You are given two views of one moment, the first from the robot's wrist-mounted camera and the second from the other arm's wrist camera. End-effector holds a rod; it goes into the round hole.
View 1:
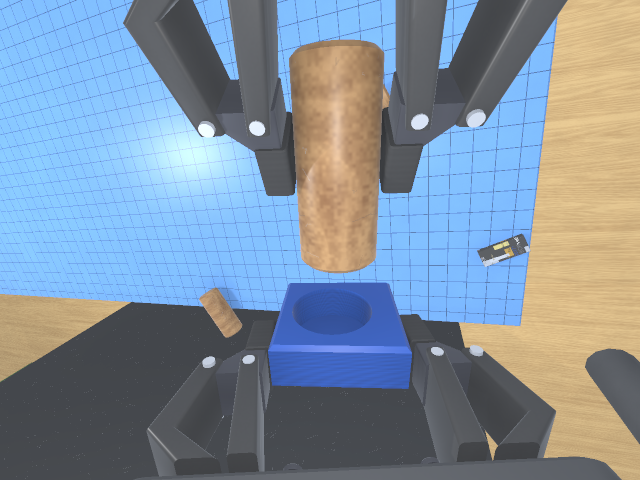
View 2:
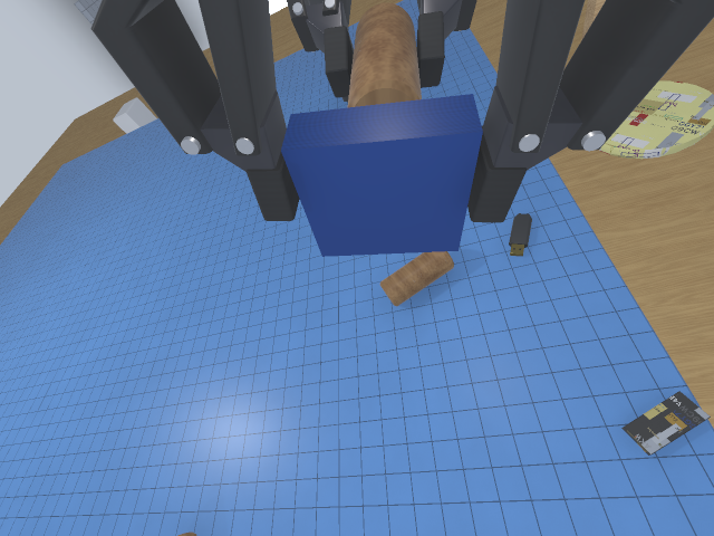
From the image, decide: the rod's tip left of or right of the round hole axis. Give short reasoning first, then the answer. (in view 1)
Tip at [338, 258], round hole at [331, 308]
Gap along the axis ≈ 27.0 mm
Pushed straight in, it lands at [338, 311]
Its miss has a component of 6.9 px right
Scale that way ≈ 2.14 px/mm
Offset = 6.9 / 2.14 = 3.2 mm
Answer: right
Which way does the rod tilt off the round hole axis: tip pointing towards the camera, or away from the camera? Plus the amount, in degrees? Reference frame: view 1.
0°
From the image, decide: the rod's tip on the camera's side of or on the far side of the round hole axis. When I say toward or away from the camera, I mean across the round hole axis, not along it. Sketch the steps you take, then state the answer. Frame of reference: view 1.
View 1: tip at [338, 258], round hole at [331, 308]
View 2: tip at [384, 121], round hole at [375, 170]
Let g be the gap along the axis, d the offset away from view 1's camera, and s the offset to the right in view 1
s ≈ 3.2 mm
In view 1 it looks 21.1 mm out along the axis: 0.83 g + 0.56 d - 0.01 s = 21.1
In view 2 it looks 19.4 mm out along the axis: 0.65 g - 0.76 d + 0.07 s = 19.4
Solving: g = 26.9 mm, d = -2.2 mm
Answer: camera's side
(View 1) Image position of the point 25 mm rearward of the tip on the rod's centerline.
[337, 201]
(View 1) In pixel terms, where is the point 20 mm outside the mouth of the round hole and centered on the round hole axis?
[331, 270]
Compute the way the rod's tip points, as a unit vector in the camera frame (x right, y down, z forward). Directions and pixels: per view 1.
[0.04, 0.93, 0.37]
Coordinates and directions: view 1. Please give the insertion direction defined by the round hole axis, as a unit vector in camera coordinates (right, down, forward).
[0.04, 0.93, 0.37]
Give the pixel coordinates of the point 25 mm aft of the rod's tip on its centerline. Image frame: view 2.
[384, 89]
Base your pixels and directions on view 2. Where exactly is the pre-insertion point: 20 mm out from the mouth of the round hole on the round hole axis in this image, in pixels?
[376, 137]
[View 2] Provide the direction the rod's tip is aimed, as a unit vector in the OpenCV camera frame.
[-0.05, 0.84, -0.53]
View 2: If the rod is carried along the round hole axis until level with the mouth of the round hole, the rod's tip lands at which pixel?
[384, 165]
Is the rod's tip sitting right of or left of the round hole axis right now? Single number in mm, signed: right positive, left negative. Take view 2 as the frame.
+3.1
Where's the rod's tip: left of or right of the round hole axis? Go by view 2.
right
